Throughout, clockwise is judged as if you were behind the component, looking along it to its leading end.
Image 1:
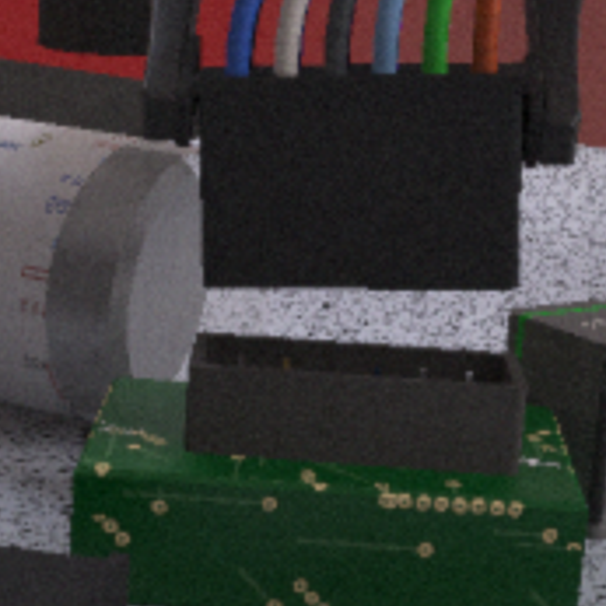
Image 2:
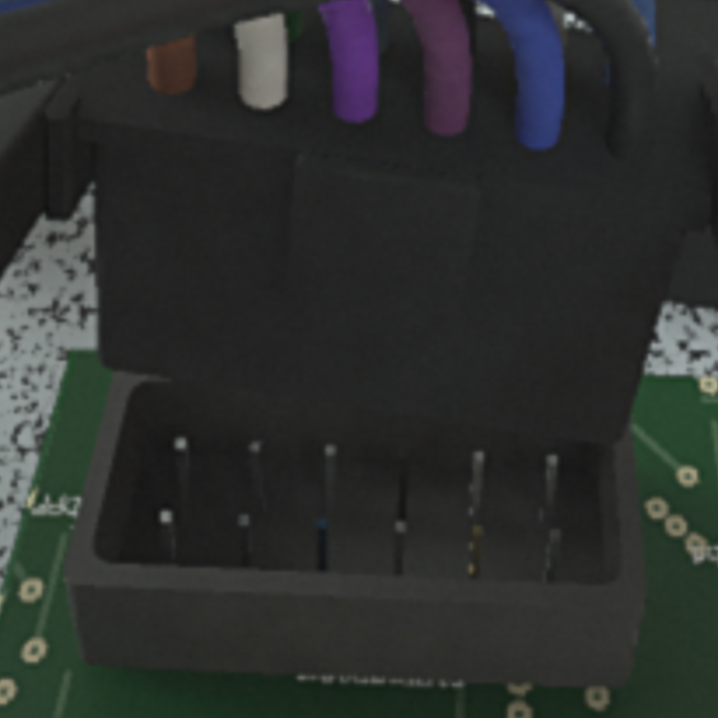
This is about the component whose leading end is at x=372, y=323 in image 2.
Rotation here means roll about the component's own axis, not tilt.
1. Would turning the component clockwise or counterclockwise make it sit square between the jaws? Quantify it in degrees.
3.5 deg counterclockwise
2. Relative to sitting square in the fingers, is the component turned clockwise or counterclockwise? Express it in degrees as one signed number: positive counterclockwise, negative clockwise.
-3.5
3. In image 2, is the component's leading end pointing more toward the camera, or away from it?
Away
